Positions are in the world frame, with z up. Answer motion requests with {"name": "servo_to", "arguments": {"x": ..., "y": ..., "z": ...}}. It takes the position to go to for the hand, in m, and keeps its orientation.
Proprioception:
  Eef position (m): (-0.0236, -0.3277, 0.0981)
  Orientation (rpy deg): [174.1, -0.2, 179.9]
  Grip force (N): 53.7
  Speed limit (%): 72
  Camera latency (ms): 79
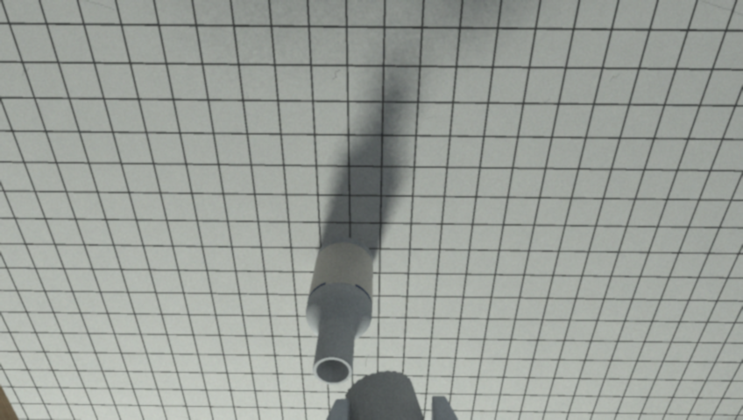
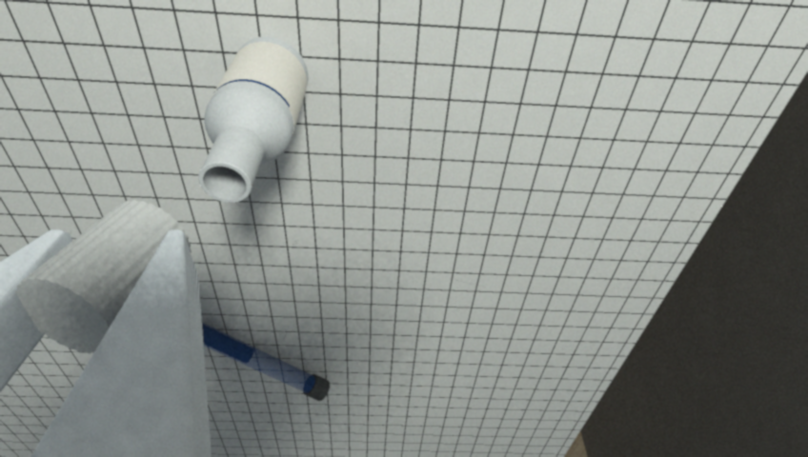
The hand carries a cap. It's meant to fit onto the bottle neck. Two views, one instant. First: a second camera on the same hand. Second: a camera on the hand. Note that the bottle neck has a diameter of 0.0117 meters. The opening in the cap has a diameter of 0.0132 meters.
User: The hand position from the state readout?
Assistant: (-0.0236, -0.3277, 0.0981)
